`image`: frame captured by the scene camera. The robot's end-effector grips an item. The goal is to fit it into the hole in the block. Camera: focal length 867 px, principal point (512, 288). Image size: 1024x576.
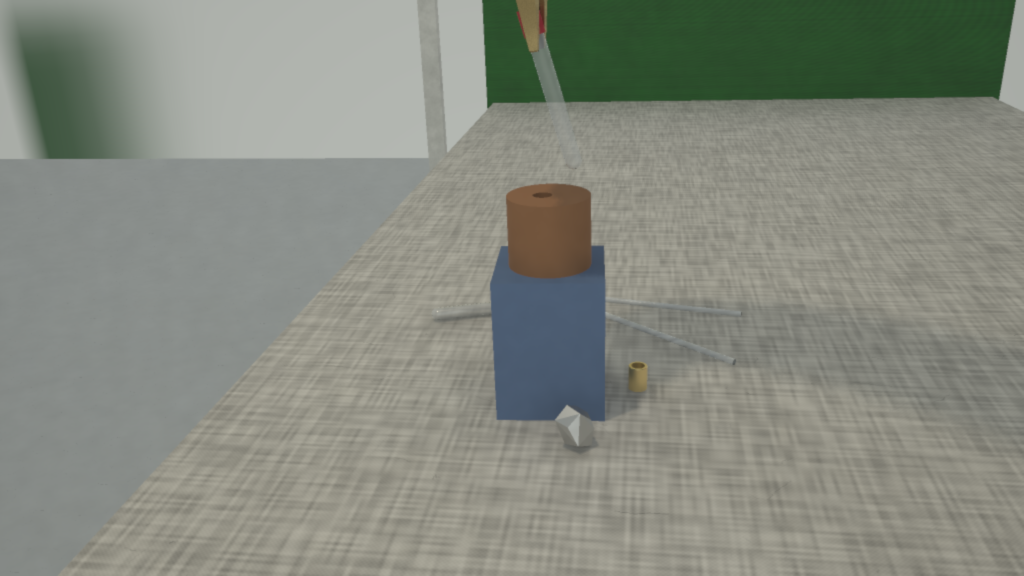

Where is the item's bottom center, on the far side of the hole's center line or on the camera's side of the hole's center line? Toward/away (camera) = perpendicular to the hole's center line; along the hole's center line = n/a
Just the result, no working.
camera's side
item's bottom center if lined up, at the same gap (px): (541, 163)
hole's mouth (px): (542, 195)
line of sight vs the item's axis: 77°
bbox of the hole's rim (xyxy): [532, 192, 552, 197]
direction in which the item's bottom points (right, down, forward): [0.31, 0.89, 0.33]
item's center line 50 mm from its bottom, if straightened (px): (574, 82)
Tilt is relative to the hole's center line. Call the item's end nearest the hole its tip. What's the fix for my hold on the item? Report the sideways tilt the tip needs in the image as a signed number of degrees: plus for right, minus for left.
-16°
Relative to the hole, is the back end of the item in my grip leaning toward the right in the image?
No
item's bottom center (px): (575, 168)
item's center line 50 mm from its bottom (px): (550, 86)
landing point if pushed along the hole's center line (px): (576, 201)
